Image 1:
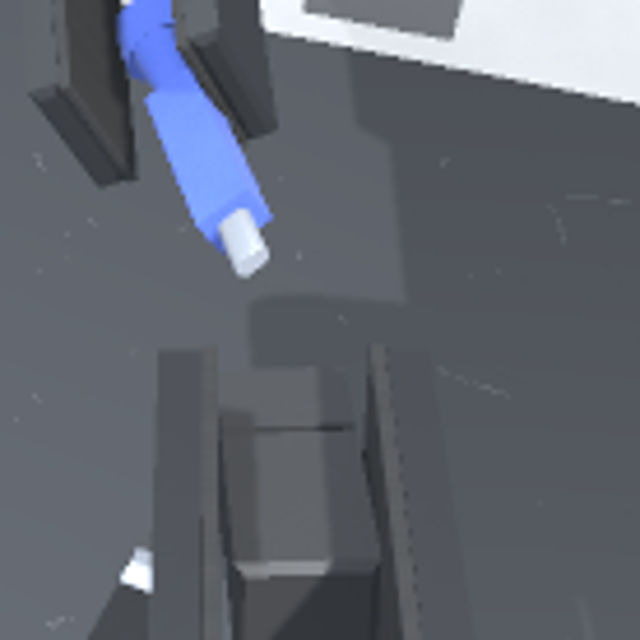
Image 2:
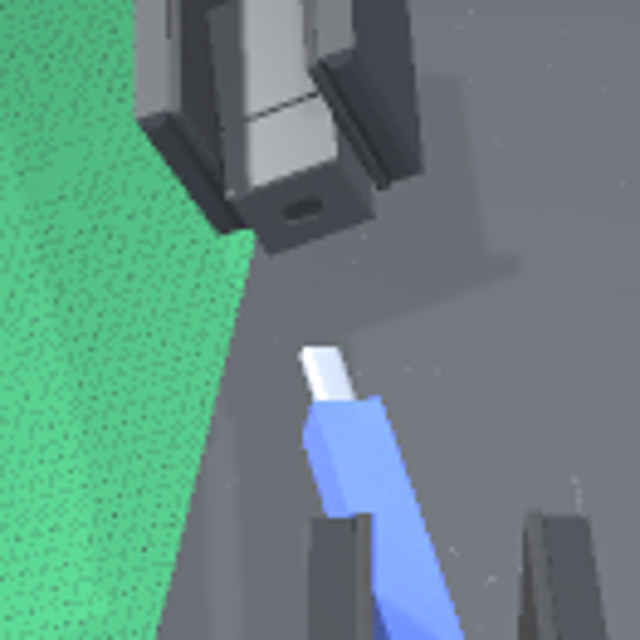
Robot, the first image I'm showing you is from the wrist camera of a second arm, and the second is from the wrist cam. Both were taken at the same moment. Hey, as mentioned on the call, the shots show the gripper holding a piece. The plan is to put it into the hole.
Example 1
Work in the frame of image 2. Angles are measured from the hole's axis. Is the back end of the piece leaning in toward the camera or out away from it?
toward
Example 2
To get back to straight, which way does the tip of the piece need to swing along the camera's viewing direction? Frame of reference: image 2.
Toward the camera
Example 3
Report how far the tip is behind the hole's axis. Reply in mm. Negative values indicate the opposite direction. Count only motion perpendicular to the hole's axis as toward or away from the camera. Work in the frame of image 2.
-3
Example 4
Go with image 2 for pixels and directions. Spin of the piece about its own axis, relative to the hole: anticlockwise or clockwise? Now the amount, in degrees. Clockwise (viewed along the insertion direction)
Hard to tell from this view: probably between 41.0 deg clockwise and 8.0 deg clockwise. I'd look again from closer, or from another side.
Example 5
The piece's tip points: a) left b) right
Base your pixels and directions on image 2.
a
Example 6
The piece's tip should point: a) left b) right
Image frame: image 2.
b
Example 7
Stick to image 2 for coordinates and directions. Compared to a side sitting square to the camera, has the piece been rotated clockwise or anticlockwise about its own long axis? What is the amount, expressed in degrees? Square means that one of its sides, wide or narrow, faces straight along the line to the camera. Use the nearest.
Hard to tell from this view: somewhere between 53.0 deg clockwise and 10.0 deg clockwise. I'd look again from closer, or from another side.
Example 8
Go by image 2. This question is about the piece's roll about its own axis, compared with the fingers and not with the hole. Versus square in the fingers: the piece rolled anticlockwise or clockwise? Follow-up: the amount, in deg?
Unclear from this view: somewhere between 30.0 deg clockwise and 4.0 deg anticlockwise. I'd look again from closer, or from another side.
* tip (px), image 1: (252, 263)
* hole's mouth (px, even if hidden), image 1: (277, 409)
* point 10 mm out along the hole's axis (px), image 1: (269, 351)
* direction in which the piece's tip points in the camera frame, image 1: [0.21, 0.59, -0.78]
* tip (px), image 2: (319, 353)
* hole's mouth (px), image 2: (303, 210)
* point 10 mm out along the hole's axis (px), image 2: (312, 282)
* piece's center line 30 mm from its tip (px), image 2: (398, 590)
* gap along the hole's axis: 22 mm
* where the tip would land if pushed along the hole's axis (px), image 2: (298, 189)
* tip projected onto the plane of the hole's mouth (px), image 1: (269, 384)
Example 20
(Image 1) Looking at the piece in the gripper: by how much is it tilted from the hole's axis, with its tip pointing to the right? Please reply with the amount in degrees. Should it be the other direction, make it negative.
8.7
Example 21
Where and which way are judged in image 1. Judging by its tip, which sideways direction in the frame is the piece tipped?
Right
